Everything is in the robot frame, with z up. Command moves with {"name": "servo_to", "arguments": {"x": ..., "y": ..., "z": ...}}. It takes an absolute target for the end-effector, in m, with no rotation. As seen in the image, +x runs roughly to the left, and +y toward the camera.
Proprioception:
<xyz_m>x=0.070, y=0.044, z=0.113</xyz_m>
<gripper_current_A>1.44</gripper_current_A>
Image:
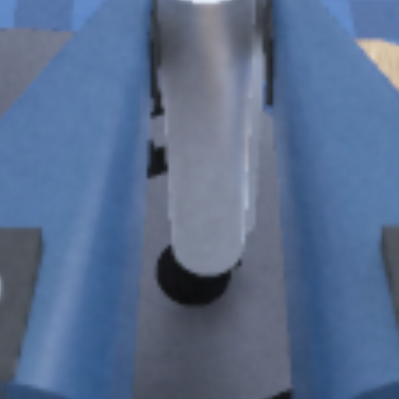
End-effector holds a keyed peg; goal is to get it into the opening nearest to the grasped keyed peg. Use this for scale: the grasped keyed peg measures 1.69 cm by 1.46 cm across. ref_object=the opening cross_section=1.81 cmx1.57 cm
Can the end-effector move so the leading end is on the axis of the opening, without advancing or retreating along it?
{"name": "servo_to", "arguments": {"x": 0.072, "y": 0.045, "z": 0.113}}
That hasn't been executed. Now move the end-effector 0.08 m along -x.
{"name": "servo_to", "arguments": {"x": -0.010, "y": 0.044, "z": 0.113}}
